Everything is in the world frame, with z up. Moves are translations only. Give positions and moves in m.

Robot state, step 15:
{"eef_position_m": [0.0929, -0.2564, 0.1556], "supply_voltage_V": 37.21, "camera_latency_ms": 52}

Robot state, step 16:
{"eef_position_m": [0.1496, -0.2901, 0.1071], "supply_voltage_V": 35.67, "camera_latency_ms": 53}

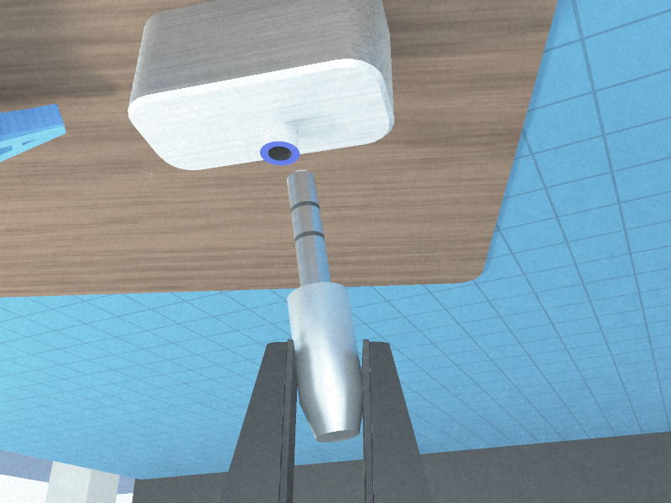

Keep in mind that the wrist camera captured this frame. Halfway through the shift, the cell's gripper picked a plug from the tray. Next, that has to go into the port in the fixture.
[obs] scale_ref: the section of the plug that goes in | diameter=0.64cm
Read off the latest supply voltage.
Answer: 35.67 V

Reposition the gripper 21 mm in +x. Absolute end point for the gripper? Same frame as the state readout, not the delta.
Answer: [0.1706, -0.2901, 0.1071]
